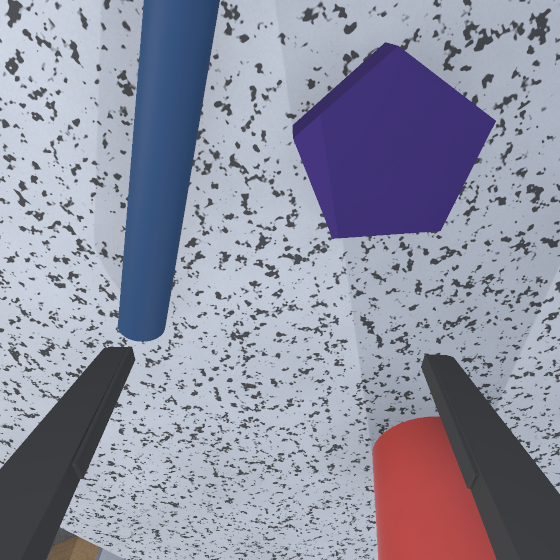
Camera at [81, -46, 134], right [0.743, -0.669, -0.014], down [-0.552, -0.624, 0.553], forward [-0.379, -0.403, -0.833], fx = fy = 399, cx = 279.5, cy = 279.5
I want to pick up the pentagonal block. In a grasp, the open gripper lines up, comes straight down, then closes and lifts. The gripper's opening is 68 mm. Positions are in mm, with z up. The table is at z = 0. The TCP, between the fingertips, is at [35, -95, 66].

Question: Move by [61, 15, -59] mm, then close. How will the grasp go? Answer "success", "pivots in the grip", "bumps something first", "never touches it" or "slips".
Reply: slips

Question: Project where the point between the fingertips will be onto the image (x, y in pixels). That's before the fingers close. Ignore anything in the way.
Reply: [405, 77]
